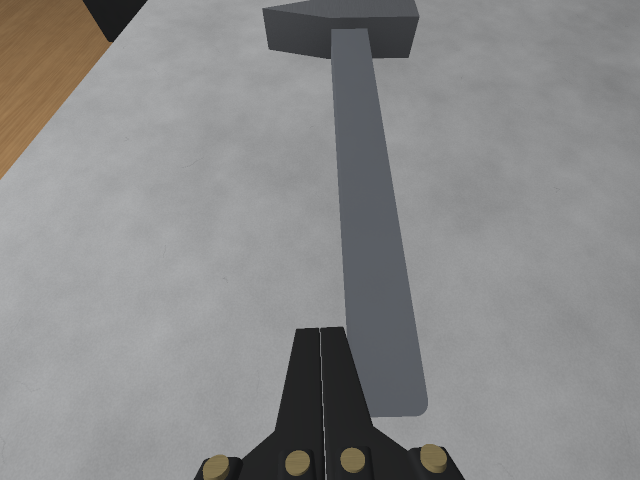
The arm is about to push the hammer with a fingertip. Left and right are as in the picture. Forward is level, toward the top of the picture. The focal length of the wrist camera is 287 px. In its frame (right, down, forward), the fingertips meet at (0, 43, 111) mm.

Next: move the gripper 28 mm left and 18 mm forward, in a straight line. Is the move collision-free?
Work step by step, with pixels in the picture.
Path of the gripper's tip: (320, 351) to (252, 304)
Height above the table: 14 mm to 14 mm
Nothing is in the way.
Answer: Yes.

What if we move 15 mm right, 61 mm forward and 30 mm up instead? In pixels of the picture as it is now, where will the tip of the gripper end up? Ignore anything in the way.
(358, 176)
